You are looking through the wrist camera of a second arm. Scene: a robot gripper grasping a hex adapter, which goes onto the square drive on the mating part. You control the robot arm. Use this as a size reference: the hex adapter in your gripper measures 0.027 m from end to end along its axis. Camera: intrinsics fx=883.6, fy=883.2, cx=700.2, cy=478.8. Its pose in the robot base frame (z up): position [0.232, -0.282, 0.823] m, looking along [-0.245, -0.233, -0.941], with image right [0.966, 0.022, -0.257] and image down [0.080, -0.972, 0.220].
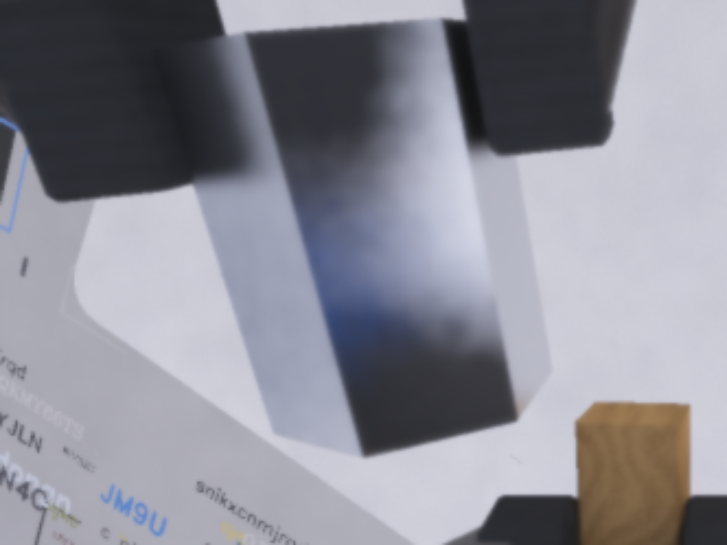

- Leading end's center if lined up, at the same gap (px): (634, 384)
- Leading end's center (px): (421, 403)
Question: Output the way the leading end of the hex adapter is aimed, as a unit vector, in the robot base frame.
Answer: [0.06, -0.97, -0.22]
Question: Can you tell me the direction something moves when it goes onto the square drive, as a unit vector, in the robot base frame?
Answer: [0.00, -1.00, -0.06]
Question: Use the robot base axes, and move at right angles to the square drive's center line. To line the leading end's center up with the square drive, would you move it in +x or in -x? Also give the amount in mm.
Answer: +x, 13.8 mm
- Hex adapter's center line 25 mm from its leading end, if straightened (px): (392, 70)
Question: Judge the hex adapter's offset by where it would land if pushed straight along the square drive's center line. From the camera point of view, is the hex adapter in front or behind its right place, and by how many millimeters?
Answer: In front, 6.0 mm
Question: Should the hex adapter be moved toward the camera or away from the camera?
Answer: away from the camera
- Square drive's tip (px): (635, 412)
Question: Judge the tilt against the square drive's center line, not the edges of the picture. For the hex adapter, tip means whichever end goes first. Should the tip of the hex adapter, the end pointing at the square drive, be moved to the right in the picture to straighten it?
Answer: No
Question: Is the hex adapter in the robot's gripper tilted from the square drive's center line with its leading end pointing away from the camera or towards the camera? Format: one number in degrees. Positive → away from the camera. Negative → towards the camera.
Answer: 7.2
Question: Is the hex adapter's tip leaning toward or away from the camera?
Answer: It's leaning away from the camera.
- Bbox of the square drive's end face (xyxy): [573, 401, 691, 425]
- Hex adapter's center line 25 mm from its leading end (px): (340, 68)
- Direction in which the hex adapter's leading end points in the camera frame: [0.09, 0.90, 0.42]
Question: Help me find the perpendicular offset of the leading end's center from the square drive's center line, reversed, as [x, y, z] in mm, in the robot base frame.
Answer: [13.8, 0.8, -13.3]
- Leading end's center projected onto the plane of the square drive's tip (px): (424, 435)
